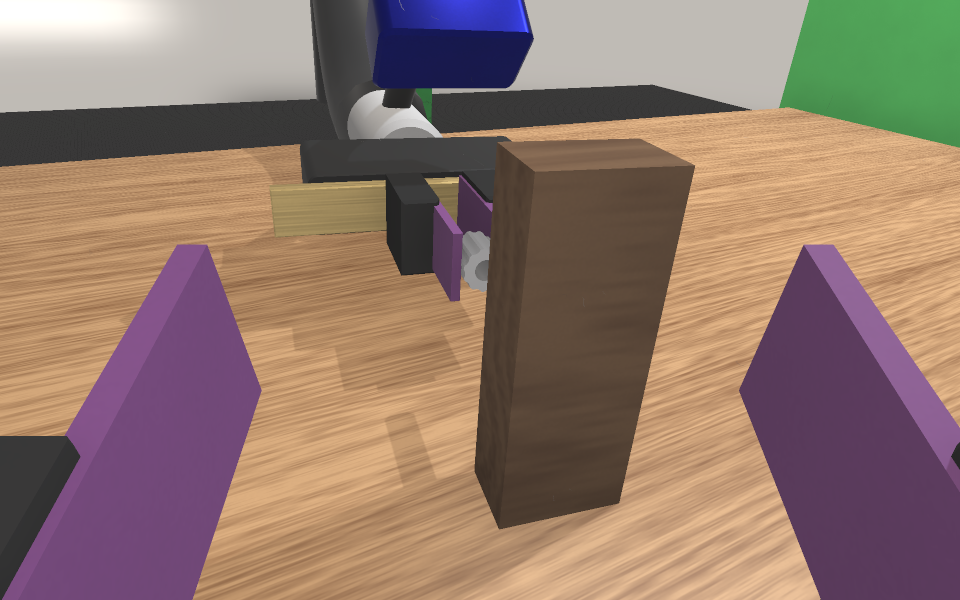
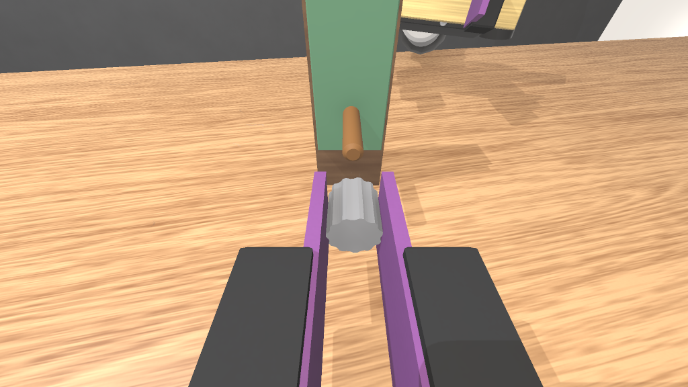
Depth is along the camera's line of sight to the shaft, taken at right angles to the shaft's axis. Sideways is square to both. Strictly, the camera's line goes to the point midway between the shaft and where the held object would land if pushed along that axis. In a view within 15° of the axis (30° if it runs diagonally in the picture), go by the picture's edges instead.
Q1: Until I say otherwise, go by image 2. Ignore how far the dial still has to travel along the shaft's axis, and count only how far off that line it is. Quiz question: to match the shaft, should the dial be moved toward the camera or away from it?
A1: Toward it
